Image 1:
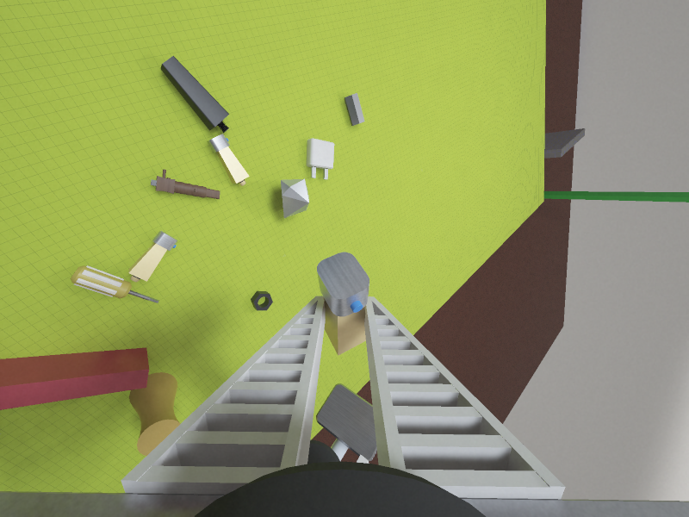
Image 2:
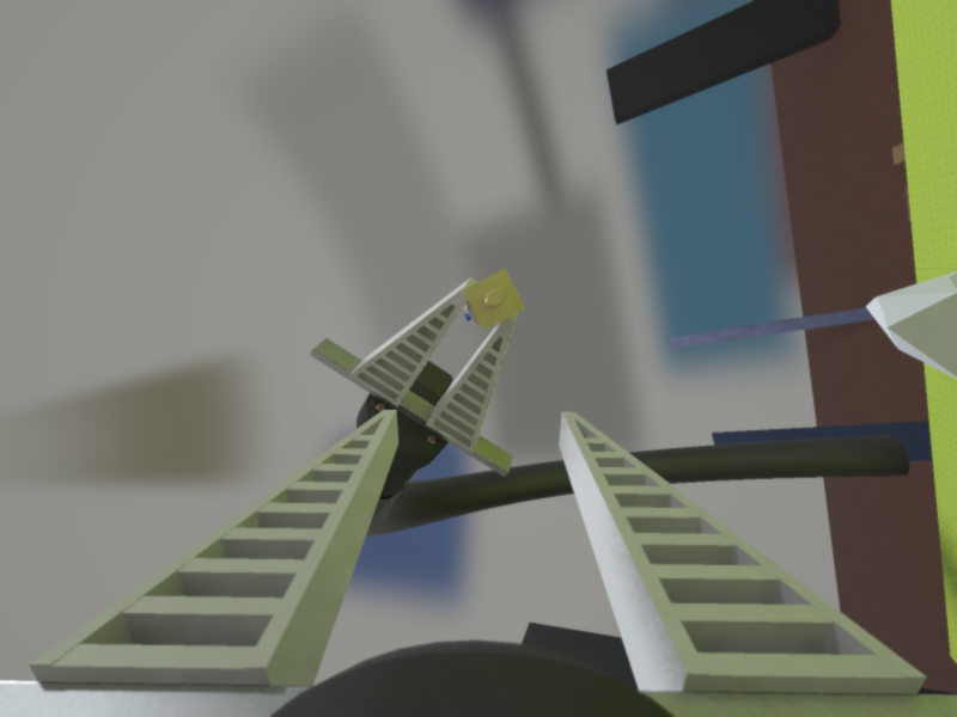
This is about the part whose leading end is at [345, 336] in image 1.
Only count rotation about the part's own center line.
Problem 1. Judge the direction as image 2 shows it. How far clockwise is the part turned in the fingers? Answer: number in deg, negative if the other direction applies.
+28.6
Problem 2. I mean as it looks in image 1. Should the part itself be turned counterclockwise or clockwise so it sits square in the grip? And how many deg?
clockwise, 28.6°
